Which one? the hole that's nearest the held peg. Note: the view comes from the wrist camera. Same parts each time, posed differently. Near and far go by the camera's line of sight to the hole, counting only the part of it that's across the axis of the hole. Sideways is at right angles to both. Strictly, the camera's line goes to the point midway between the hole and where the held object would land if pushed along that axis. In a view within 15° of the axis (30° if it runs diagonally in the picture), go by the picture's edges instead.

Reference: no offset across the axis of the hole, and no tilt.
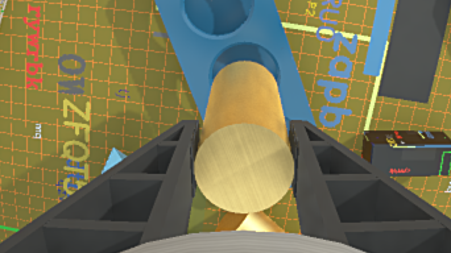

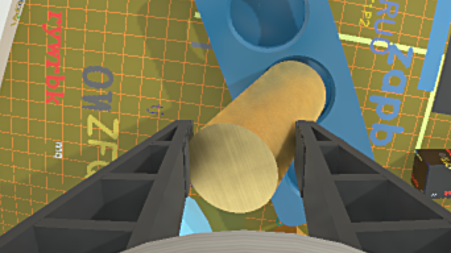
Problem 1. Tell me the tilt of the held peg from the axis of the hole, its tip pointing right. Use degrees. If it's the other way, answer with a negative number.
18
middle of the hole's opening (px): [296, 94]
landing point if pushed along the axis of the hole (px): [291, 90]
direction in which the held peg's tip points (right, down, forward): [0.32, -0.35, 0.88]

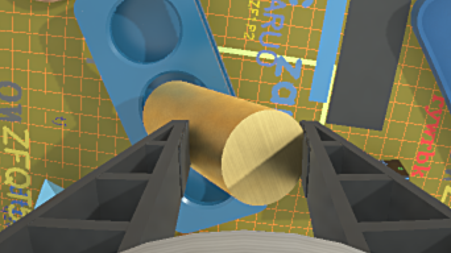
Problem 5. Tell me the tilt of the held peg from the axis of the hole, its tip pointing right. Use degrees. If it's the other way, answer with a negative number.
-23
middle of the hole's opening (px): [175, 107]
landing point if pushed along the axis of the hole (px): [179, 103]
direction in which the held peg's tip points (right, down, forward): [-0.48, -0.19, 0.86]

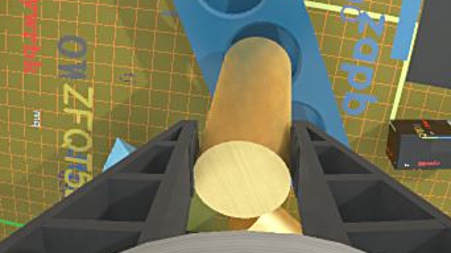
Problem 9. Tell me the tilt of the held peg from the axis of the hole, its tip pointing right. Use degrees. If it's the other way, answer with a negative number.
4
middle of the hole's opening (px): [262, 60]
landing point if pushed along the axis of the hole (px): [256, 63]
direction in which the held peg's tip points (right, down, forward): [0.07, -0.53, 0.84]

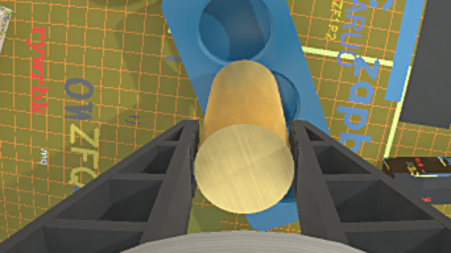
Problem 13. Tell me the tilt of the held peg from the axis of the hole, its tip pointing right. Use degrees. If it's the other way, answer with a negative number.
0
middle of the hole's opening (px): [262, 106]
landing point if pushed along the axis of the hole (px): [244, 85]
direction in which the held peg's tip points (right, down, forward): [-0.01, -0.36, 0.93]

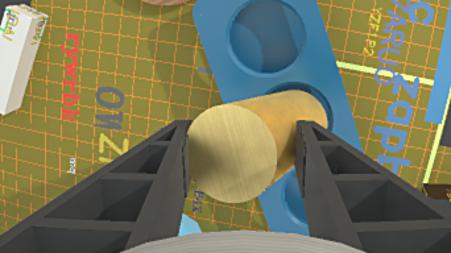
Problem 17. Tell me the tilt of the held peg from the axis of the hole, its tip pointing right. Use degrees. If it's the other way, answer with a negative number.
13
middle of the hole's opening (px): [293, 120]
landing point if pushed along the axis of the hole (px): [294, 121]
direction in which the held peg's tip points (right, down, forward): [0.34, -0.12, 0.93]

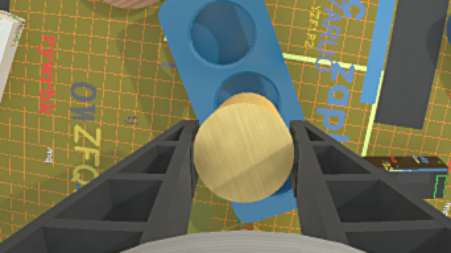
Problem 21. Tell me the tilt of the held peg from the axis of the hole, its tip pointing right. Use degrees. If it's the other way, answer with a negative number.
1
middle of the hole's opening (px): [247, 104]
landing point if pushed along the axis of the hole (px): [247, 104]
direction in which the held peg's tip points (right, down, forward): [0.01, -0.10, 0.99]

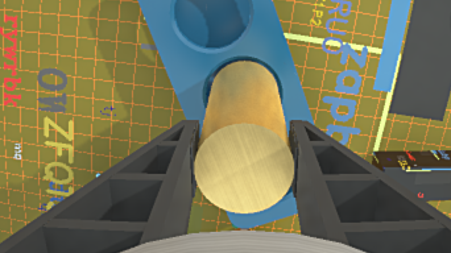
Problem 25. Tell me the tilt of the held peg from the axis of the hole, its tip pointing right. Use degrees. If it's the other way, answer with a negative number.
0
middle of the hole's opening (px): [242, 95]
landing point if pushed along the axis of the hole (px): [244, 93]
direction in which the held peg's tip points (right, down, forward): [-0.01, -0.35, 0.94]
